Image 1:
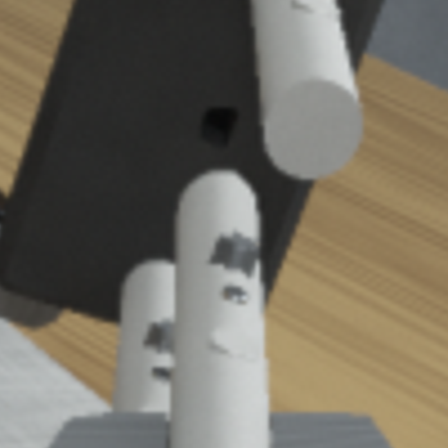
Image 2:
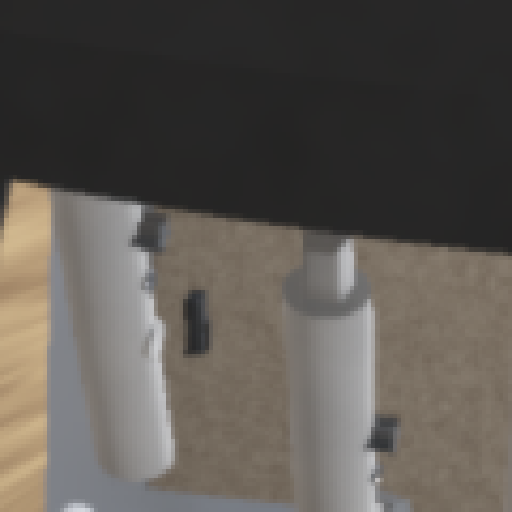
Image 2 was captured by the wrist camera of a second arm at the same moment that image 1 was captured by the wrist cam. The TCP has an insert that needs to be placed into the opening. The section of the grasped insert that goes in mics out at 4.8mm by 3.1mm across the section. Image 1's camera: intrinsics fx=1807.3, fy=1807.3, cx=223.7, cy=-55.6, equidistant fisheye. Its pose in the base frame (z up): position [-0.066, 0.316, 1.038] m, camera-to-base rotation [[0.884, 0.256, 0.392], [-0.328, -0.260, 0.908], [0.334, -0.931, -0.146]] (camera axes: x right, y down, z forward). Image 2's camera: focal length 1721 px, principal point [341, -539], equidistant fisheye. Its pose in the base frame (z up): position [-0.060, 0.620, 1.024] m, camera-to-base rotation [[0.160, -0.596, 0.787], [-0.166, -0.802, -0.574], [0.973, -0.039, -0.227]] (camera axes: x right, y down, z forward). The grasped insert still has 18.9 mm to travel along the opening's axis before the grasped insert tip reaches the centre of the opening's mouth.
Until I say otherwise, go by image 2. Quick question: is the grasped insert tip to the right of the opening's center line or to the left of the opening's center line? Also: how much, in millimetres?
0.0 mm
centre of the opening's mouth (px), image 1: [217, 126]
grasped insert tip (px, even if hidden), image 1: [216, 188]
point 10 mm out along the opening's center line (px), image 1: [217, 157]
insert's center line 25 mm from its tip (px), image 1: [217, 291]
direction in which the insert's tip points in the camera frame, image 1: [-0.01, -0.25, 0.97]
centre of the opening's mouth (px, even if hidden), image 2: [318, 87]
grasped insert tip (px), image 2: [324, 242]
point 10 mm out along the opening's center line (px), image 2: [321, 172]
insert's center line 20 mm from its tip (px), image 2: [330, 380]
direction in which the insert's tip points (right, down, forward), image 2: [-0.02, -0.95, -0.32]
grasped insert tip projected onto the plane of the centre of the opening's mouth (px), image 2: [318, 89]
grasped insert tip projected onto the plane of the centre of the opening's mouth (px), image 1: [215, 125]
